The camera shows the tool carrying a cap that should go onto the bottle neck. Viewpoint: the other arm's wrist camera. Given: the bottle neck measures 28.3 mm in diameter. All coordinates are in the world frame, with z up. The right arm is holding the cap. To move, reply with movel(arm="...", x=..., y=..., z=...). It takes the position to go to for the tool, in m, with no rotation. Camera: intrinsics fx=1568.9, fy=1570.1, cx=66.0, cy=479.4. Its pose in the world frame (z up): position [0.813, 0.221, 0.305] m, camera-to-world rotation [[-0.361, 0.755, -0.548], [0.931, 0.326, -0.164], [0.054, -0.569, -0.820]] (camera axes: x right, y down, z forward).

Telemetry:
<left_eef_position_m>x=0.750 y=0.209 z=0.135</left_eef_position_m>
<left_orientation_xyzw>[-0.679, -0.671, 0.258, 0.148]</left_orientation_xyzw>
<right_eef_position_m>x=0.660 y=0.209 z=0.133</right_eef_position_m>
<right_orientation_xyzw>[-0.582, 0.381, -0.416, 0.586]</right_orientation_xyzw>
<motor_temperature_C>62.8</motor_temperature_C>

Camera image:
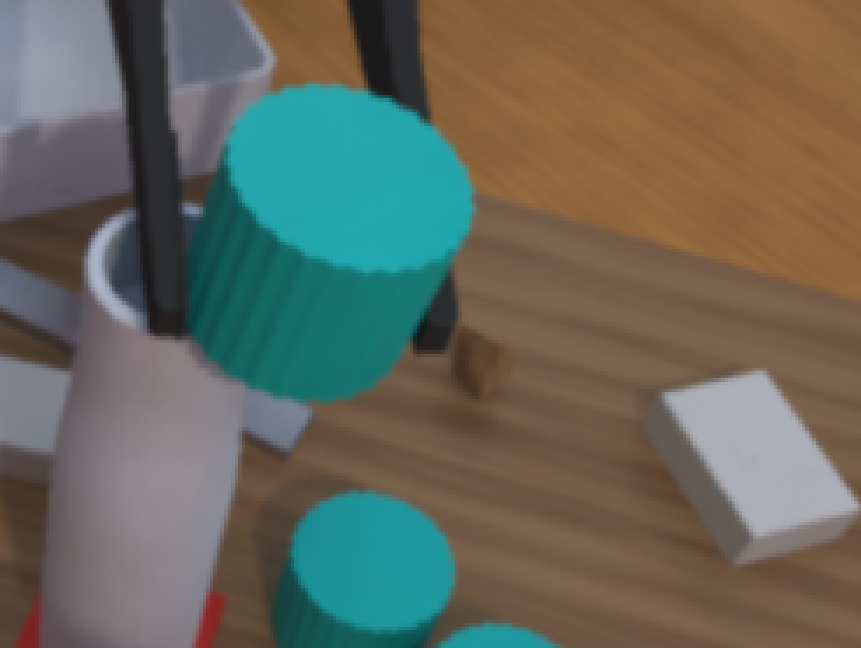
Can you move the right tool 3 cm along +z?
movel(arm="right", x=0.660, y=0.209, z=0.163)

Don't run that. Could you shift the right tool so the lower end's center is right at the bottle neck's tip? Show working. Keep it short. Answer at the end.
Now at x=0.660 y=0.209 z=0.133
Move by x=-0.005 y=-0.019 z=-0.004
x: 0.660 - 0.005 = 0.655
y: 0.209 - 0.019 = 0.190
z: 0.133 - 0.004 = 0.129
Final answer: movel(arm="right", x=0.655, y=0.190, z=0.129)
